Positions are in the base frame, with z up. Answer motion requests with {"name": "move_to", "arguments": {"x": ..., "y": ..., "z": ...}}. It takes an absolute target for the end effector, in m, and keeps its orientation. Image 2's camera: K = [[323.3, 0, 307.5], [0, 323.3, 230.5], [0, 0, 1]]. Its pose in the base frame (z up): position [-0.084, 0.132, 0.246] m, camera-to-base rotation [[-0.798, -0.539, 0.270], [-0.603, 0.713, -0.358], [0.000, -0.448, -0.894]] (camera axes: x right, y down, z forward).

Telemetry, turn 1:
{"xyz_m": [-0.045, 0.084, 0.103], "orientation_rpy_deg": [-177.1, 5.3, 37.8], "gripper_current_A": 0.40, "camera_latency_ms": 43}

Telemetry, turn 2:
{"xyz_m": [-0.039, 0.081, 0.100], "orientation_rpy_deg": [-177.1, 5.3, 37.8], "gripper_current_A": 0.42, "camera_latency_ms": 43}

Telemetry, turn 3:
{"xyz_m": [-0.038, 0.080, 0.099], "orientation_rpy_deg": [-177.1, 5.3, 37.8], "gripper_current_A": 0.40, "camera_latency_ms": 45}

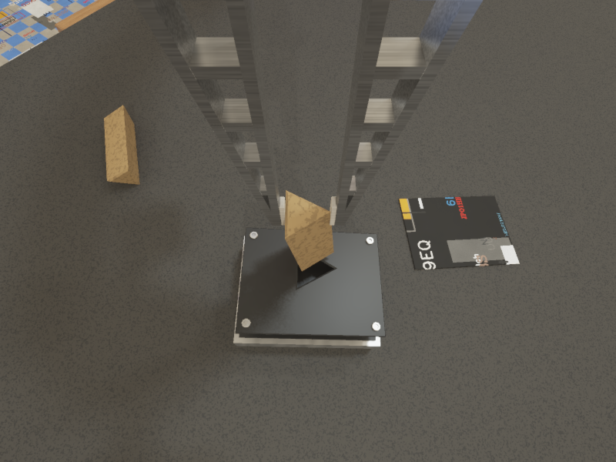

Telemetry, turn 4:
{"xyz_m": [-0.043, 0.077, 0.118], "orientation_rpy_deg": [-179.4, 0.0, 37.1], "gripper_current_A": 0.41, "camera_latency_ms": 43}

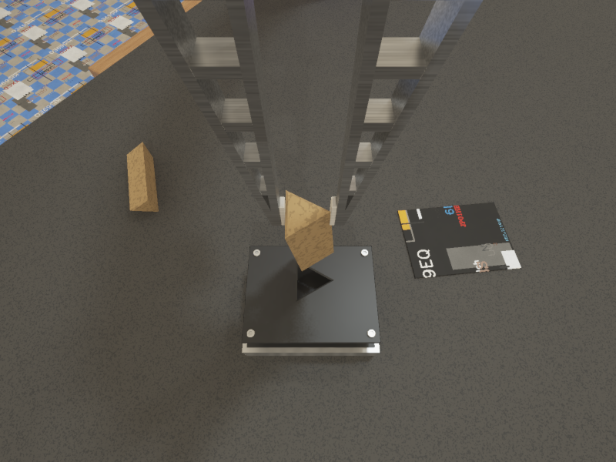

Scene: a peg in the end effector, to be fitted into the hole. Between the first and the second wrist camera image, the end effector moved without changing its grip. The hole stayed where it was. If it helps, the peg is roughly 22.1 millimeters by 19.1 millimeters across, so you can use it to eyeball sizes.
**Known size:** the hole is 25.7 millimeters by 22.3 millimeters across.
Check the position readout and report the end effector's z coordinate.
0.118 m

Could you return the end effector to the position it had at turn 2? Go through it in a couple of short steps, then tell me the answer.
Now at [-0.043, 0.077, 0.118]
Move by [0.004, 0.004, -0.018]
x: -0.043 + 0.004 = -0.039
y: 0.077 + 0.004 = 0.081
z: 0.118 - 0.018 = 0.100
=> {"name": "move_to", "arguments": {"x": -0.039, "y": 0.081, "z": 0.100}}
